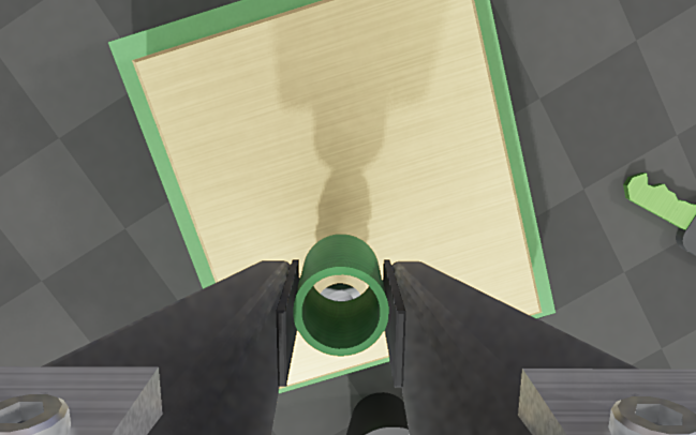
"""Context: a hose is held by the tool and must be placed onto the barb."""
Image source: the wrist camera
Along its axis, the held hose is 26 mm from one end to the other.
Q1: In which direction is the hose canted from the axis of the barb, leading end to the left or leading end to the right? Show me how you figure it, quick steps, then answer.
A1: Leading end at (341, 271)
20 mm back along its center line: (341, 301)
If it were straight, that would be at (345, 302)
The difference has a component of 4.5 px to the left
At about 5.49 px/mm, that's 4.5 / 5.49 = 0.8 mm
Its rear end leans asin(0.8 / 20) = 2° that way, so its leading end points to the right
Answer: Right
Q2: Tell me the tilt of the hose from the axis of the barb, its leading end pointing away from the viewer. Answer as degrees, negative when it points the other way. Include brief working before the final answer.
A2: If it were straight, the hose would be seen about 17° from end-on
It's seen about 16° from end-on
Its rear end leans 17 - 16 = 1° toward the viewer, so its leading end points away from the viewer
Answer: 1
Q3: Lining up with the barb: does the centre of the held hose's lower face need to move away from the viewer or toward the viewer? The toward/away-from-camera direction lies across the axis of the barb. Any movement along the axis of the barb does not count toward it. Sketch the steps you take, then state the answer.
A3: Leading end at (341, 271), barb at (339, 305)
Gap along the axis ≈ 2.2 mm
Pushed straight on, it lands at (340, 268)
Its miss has a component of 36.3 px toward the viewer
Scale that way ≈ 4.31 px/mm
Offset = 36.3 / 4.31 = 8.4 mm
Answer: Away
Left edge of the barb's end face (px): (316, 307)
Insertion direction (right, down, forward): [-0.05, -0.26, 0.96]
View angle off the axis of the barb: 20°
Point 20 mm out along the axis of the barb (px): (343, 340)
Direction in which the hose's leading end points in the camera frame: [0.00, -0.26, 0.96]
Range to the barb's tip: 13.1 cm
